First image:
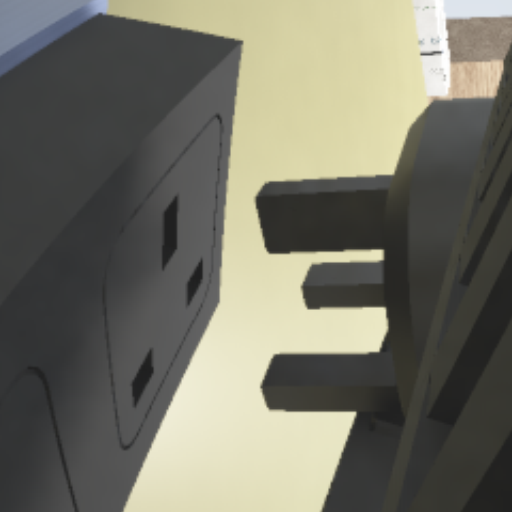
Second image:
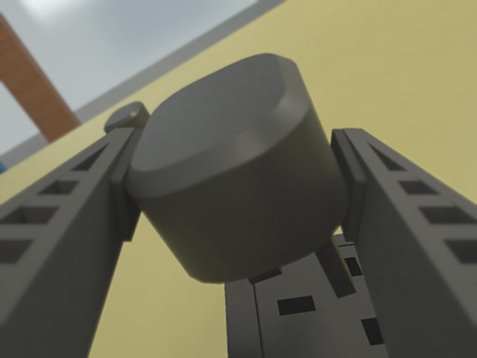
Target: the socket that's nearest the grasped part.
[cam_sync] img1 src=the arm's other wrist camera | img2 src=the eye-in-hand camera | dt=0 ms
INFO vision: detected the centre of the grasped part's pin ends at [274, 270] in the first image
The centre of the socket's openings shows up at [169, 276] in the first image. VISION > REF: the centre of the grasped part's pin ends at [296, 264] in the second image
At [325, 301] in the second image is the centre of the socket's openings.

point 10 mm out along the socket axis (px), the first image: [236, 293]
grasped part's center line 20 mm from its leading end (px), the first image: [427, 264]
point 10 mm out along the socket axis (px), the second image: [324, 272]
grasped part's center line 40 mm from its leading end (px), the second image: [219, 123]
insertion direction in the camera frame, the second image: [0.13, 0.85, 0.51]
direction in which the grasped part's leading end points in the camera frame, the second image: [0.43, 0.77, 0.47]
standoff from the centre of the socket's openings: 15 mm
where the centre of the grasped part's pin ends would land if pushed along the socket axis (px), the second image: [299, 310]
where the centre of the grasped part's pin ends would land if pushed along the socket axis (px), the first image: [165, 242]
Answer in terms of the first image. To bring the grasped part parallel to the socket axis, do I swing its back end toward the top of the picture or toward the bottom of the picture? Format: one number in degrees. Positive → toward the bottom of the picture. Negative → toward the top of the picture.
14
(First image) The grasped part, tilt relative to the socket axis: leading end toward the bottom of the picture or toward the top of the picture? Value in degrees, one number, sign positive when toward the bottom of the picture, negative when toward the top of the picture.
14
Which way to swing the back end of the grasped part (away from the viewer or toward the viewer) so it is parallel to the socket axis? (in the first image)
away
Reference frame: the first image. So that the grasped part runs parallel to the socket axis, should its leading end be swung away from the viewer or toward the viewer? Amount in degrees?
toward, 11°
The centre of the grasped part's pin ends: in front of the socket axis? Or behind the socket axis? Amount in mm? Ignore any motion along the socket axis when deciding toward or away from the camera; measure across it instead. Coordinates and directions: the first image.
in front, 6 mm
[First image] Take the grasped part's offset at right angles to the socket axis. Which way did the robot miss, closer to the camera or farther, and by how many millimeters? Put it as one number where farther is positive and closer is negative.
-6 mm
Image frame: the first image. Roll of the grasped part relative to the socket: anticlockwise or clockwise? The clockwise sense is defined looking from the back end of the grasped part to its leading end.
clockwise
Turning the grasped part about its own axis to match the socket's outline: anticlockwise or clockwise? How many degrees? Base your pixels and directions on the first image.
anticlockwise, 4°
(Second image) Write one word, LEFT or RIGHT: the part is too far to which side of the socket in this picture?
LEFT
